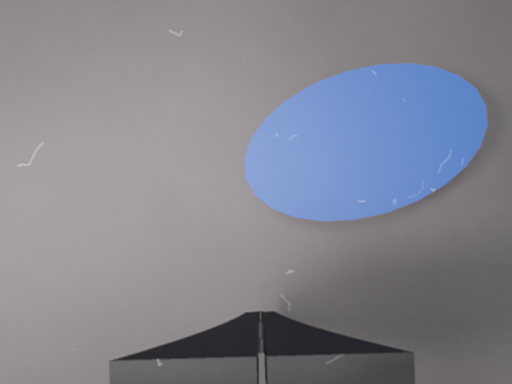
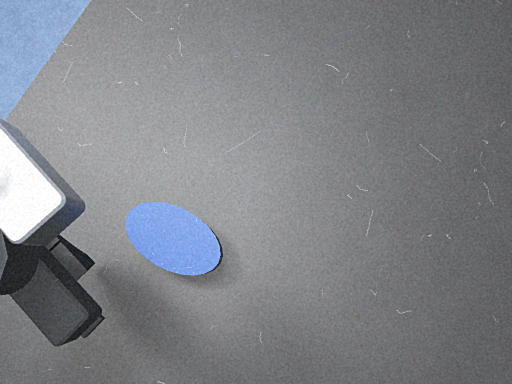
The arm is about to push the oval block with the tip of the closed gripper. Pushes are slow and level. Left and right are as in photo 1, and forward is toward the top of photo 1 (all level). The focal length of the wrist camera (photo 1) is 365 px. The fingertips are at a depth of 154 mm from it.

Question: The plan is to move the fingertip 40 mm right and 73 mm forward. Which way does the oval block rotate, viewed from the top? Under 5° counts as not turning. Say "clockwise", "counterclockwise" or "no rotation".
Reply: no rotation

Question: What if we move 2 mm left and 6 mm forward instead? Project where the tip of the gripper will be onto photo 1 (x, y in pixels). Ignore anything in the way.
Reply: [255, 311]

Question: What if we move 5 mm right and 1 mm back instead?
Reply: [273, 327]

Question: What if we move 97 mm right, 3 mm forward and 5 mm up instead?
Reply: [497, 321]
